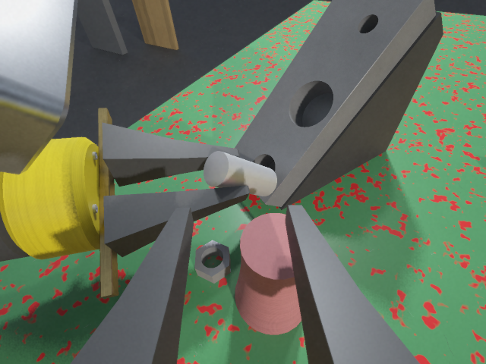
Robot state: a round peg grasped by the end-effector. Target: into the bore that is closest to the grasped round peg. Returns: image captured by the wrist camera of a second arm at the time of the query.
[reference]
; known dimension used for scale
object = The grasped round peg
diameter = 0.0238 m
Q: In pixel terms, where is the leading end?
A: [264, 182]
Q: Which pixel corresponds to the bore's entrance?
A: [262, 169]
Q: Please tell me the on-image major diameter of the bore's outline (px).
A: 31 px
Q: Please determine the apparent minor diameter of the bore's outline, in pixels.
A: 24 px
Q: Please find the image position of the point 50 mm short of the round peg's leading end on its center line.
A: [221, 170]
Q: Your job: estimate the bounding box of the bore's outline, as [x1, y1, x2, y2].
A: [250, 154, 275, 184]
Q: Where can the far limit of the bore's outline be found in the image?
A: [251, 166]
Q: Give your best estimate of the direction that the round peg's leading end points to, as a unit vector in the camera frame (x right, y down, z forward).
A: [0.65, 0.16, 0.75]
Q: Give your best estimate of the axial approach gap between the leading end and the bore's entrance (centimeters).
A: 1.07 cm
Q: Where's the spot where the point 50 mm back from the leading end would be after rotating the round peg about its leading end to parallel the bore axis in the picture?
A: [221, 170]
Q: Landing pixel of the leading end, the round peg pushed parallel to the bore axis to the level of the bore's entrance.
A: [272, 183]
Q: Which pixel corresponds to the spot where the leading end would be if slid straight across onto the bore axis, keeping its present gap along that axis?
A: [255, 166]
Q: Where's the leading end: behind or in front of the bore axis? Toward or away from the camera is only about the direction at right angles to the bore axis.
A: In front
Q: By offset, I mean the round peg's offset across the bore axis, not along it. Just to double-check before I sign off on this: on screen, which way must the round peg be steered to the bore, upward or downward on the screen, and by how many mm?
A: Upward, 9.8 mm
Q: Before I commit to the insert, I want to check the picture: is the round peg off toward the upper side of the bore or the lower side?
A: It's off toward the lower side in the picture.
